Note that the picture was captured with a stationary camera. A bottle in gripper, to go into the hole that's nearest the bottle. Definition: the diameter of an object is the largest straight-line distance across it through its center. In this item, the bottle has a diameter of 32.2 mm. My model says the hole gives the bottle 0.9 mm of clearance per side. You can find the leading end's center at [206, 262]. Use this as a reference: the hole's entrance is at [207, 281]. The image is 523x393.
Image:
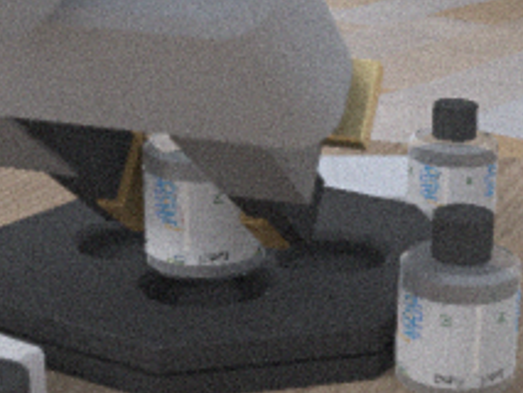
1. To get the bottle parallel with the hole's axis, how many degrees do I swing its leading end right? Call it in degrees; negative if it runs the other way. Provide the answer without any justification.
0
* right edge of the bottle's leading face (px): [257, 260]
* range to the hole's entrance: 34.9 cm
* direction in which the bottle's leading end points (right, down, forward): [-0.06, 0.94, 0.32]
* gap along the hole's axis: 6.1 mm
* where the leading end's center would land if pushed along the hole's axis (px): [207, 282]
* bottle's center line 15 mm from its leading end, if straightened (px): [206, 211]
